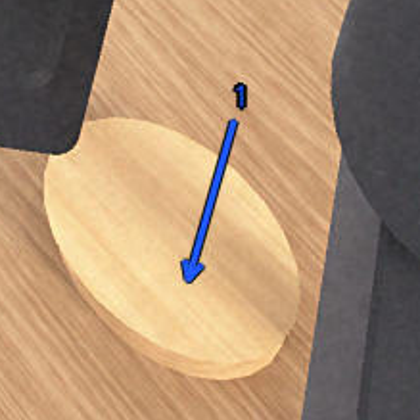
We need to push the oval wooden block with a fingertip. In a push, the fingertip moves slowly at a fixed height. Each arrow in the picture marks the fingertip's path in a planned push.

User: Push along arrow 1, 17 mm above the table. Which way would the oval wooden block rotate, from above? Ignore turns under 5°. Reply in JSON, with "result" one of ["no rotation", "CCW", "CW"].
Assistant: {"result": "CW"}
